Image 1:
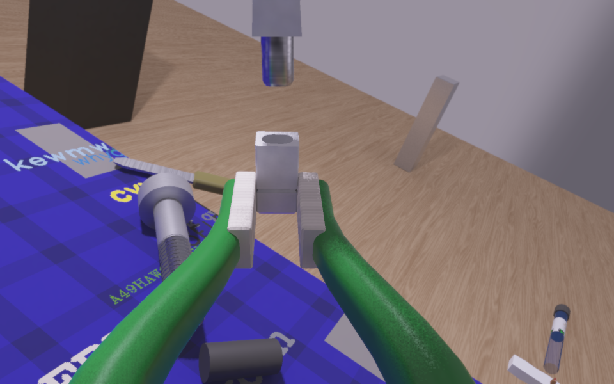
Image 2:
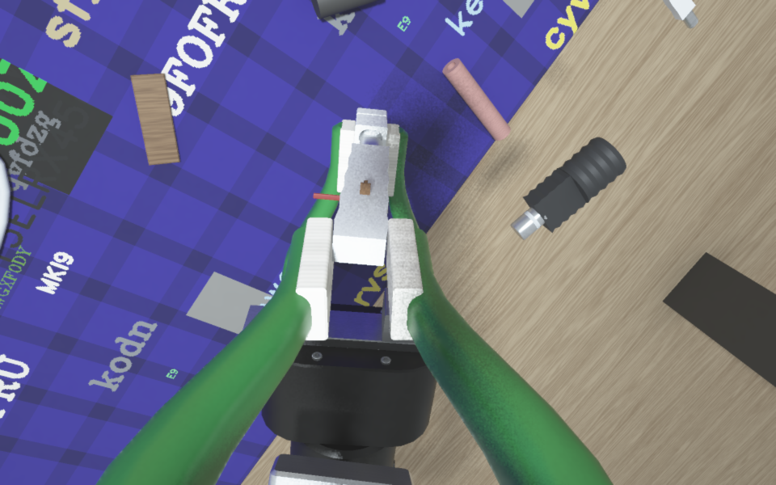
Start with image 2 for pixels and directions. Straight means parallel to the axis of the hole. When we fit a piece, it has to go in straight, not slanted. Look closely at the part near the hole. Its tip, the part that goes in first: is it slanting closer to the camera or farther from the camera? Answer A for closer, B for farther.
B
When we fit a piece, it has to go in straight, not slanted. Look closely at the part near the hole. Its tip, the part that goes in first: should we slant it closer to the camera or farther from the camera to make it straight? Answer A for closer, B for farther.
A
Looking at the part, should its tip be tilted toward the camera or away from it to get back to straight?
toward
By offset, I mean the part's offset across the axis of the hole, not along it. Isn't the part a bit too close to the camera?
Yes
